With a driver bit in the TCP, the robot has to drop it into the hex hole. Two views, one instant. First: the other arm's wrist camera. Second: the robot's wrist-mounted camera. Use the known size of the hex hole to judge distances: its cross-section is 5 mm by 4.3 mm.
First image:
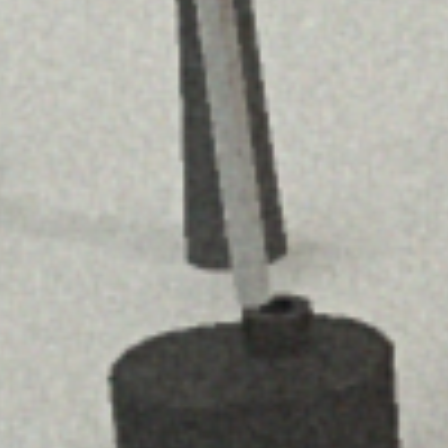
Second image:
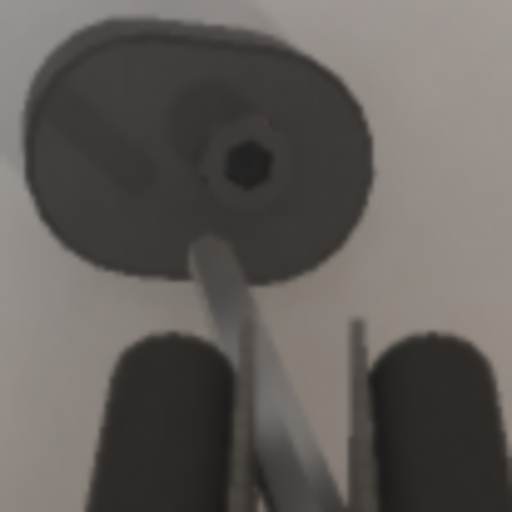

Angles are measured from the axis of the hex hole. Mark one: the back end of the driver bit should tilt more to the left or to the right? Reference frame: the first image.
right
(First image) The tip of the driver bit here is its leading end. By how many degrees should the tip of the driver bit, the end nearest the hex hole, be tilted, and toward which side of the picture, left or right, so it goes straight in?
2° to the left
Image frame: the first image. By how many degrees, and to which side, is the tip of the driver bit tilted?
2° to the right
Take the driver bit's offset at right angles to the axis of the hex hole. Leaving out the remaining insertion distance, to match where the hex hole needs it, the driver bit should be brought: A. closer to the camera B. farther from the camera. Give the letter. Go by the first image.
B
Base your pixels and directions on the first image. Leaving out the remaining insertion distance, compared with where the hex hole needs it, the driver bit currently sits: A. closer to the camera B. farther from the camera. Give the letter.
A
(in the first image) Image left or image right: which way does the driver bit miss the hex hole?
Image left
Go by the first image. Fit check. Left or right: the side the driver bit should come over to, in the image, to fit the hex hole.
Right
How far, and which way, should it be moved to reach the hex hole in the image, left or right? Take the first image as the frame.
2.6 mm right
